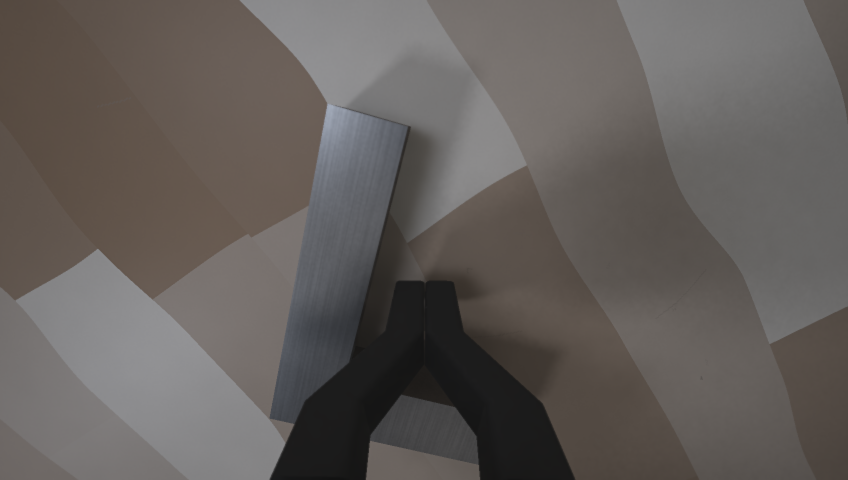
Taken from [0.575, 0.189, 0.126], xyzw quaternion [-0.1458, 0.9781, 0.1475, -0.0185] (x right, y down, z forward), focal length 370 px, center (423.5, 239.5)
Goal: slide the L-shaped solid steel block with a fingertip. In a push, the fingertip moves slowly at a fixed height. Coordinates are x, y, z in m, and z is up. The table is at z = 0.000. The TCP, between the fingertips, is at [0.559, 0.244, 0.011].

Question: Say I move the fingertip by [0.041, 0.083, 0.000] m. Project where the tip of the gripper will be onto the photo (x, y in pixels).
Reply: [265, 456]

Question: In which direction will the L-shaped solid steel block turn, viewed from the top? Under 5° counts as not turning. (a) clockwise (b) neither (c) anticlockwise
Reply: a

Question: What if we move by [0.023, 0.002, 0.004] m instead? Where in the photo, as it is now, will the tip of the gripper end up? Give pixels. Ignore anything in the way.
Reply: [356, 295]
